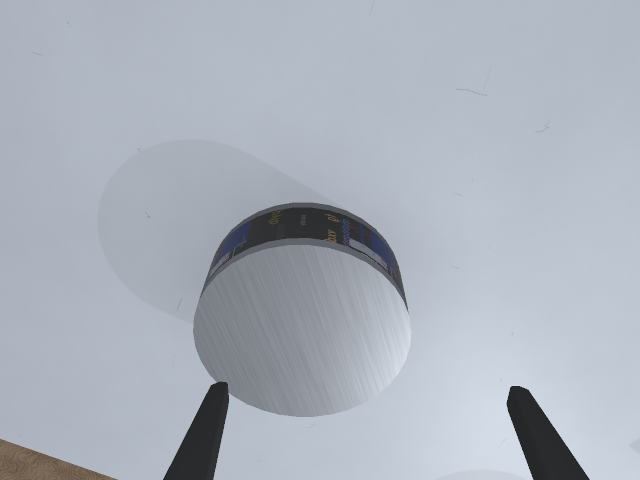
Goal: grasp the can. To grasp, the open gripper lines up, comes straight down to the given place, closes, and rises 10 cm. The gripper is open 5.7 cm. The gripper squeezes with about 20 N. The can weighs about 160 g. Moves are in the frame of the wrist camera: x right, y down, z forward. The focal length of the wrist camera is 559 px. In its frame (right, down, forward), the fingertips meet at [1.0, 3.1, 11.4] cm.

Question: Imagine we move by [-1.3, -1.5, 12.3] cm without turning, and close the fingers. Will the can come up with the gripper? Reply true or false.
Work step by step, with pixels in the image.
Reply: Open fingertips: [245, 277] and [379, 279]
Their height above the table: 0.7 cm
Way in: a finger hits the can at [391, 313].
Answer: false

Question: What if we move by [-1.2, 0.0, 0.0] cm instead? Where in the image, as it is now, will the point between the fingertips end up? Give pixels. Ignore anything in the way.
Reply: [311, 393]

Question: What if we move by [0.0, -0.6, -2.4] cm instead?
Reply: [381, 399]
